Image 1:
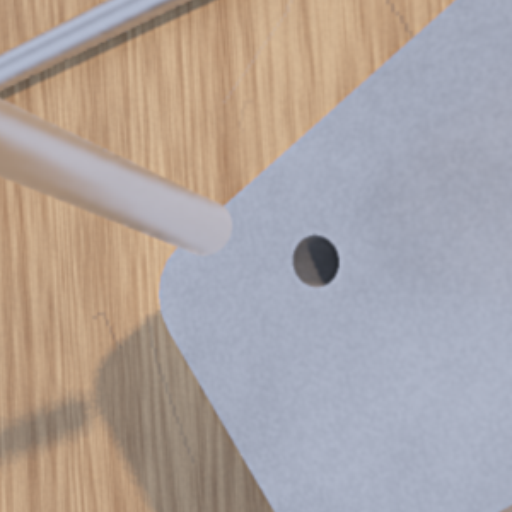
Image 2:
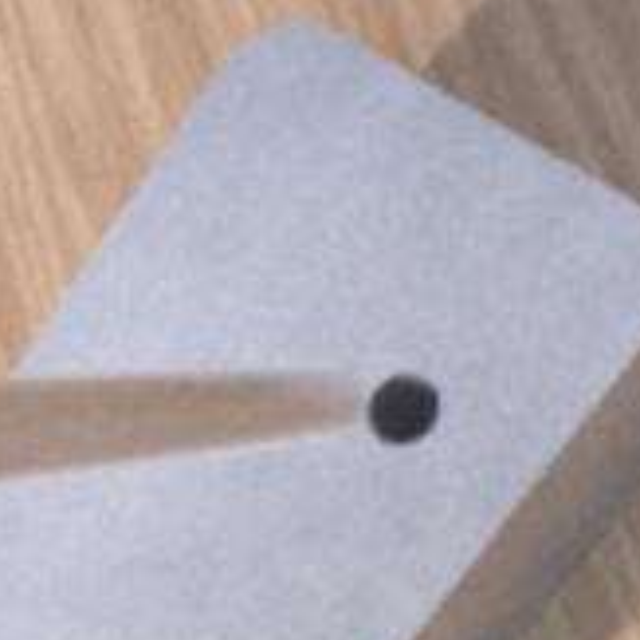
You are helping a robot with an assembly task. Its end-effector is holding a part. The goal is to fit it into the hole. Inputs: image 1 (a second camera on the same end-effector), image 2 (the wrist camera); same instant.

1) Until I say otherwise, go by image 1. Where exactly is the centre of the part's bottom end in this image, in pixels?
[205, 227]

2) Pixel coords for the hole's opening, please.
[315, 261]

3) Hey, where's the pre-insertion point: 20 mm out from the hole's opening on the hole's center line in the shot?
[227, 265]

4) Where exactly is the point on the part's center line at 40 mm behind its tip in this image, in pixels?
[39, 155]

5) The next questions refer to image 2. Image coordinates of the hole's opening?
[403, 409]

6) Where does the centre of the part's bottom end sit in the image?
[325, 400]

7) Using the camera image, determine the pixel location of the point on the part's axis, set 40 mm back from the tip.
[88, 424]

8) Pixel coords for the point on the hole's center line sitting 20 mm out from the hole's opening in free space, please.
[346, 360]

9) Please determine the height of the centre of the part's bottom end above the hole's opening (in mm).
26.4 mm

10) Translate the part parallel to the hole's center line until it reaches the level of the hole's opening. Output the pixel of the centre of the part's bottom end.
[403, 460]

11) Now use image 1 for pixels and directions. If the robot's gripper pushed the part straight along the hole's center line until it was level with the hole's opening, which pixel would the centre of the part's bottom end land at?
[323, 225]

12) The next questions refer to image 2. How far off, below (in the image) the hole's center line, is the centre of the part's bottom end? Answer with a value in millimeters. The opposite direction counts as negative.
5.1

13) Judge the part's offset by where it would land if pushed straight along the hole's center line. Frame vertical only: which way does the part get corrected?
Toward the top

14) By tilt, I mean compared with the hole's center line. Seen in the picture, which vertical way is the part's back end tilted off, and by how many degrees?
Down, 14°

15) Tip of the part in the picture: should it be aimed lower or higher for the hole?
lower

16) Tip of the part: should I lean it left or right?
Left.

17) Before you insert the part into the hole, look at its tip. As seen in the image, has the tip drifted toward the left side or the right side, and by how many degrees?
The right side, 8 degrees

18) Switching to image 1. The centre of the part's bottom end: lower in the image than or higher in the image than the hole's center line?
higher

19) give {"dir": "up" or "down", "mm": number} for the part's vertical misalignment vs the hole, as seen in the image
{"dir": "up", "mm": 4.9}
